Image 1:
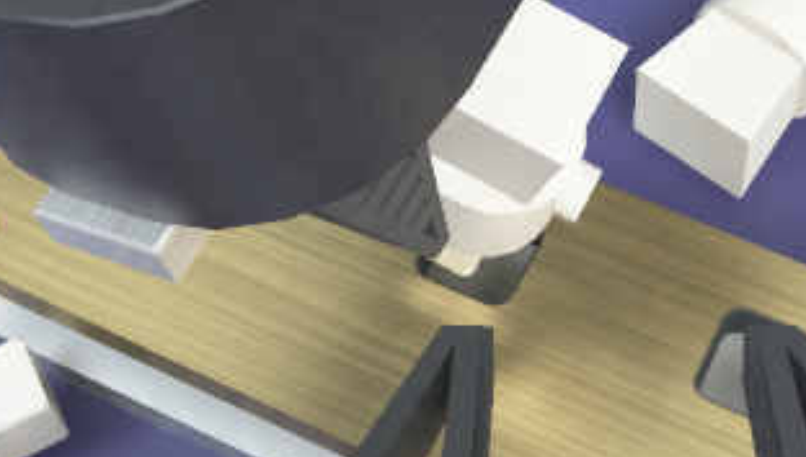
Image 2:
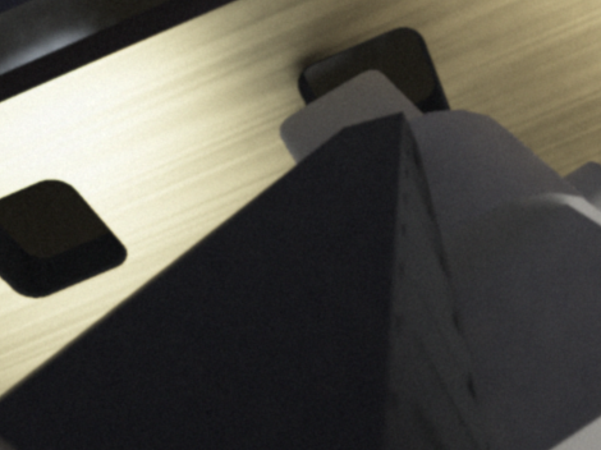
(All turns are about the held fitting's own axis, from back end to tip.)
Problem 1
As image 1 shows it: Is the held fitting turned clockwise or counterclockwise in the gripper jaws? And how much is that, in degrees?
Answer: 0°
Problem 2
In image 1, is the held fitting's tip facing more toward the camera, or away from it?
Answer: away
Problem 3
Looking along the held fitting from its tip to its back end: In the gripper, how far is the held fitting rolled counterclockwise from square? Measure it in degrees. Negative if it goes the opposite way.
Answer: 0
